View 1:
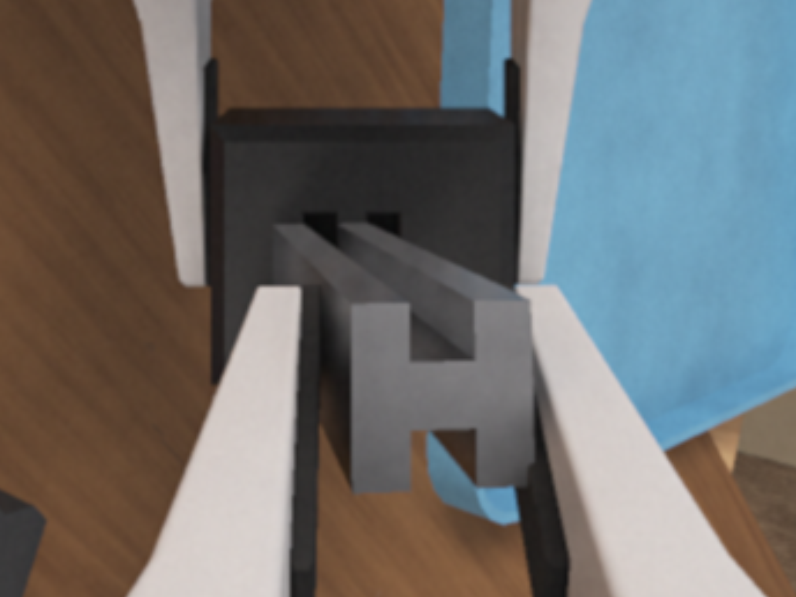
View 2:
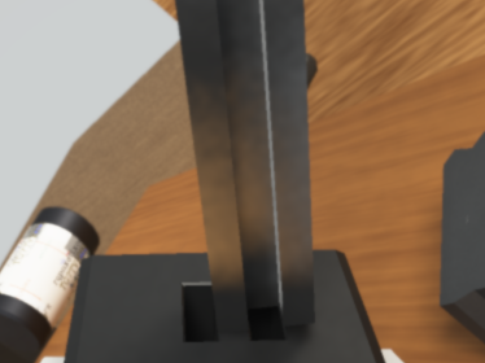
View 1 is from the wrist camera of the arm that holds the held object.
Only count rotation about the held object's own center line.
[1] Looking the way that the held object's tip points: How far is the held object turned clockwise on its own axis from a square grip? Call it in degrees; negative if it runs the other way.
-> 0
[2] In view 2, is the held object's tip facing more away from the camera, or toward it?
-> Away
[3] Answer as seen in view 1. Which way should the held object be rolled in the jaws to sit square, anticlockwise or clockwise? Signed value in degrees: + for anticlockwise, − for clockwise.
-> 0
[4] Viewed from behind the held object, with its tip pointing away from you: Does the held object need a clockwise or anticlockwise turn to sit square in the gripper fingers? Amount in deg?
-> 0°
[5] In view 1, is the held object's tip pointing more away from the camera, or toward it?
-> Away
